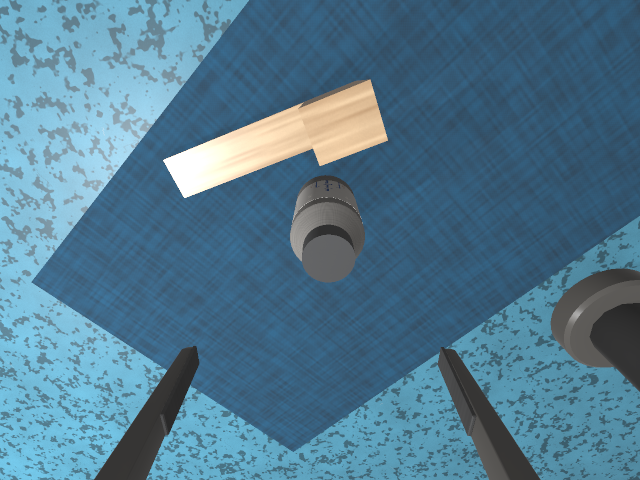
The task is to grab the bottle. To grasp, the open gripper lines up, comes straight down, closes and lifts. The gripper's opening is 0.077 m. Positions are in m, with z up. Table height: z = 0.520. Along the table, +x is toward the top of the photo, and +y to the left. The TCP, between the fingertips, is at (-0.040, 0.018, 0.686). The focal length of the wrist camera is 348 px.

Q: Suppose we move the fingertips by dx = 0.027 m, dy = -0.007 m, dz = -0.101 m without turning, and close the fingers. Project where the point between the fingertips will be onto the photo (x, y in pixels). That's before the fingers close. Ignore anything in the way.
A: (331, 187)

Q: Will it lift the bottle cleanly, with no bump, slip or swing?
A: No.
